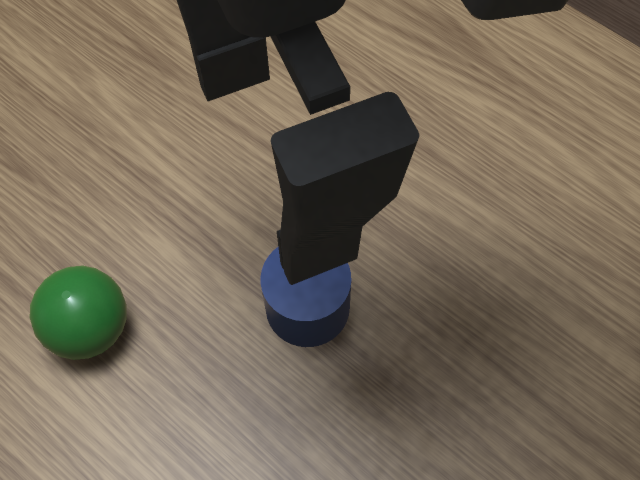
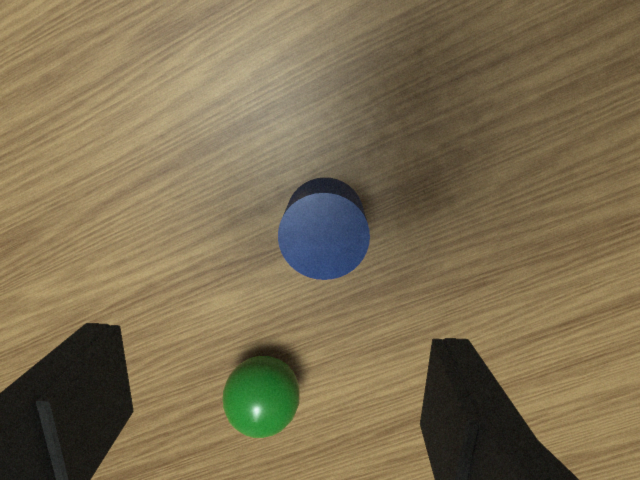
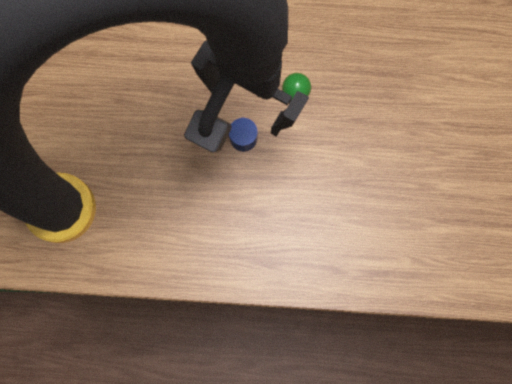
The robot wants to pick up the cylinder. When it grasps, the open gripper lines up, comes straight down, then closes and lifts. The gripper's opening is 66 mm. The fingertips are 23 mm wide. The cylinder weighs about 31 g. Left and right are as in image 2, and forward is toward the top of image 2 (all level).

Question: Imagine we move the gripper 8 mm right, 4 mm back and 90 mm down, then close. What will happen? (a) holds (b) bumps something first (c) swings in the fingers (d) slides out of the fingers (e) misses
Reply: a

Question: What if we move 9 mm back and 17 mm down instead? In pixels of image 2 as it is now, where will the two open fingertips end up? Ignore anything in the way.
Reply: [163, 358] and [408, 368]

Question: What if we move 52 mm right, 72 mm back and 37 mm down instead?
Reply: [346, 470] and [527, 479]
